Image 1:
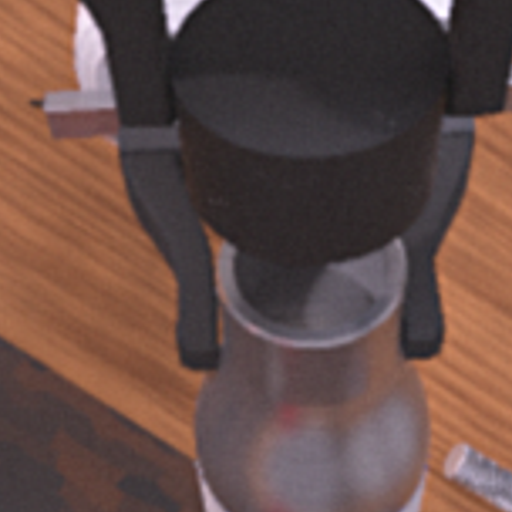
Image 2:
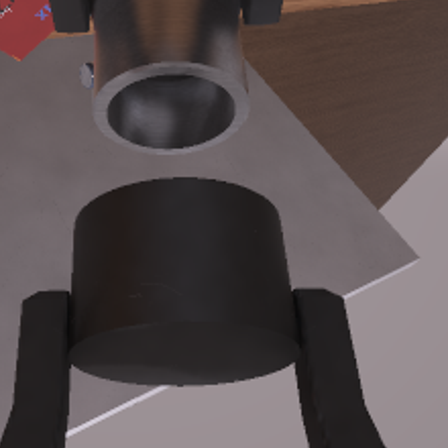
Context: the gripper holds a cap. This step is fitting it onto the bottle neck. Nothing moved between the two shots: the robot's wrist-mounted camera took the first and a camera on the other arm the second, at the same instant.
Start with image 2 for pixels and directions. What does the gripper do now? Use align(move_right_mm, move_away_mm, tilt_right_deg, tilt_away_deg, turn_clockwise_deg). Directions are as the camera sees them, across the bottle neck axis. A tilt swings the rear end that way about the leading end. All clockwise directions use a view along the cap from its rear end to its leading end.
align(0.1, -0.3, 0, 0, 0)
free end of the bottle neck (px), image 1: (310, 264)
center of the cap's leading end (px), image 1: (309, 166)
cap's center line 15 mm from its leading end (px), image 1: (308, 94)
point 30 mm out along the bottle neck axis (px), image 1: (309, 142)
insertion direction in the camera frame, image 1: [0.06, 0.60, 0.80]
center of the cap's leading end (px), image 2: (176, 227)
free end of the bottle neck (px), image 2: (170, 114)
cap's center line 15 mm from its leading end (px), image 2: (180, 309)
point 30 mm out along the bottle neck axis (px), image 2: (178, 253)
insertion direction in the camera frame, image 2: [0.00, -0.81, 0.59]
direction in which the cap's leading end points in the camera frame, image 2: [0.00, -0.81, 0.59]
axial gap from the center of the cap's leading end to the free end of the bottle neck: 25 mm
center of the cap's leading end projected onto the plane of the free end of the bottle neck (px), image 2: (170, 115)
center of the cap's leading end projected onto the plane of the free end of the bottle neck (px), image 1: (309, 265)
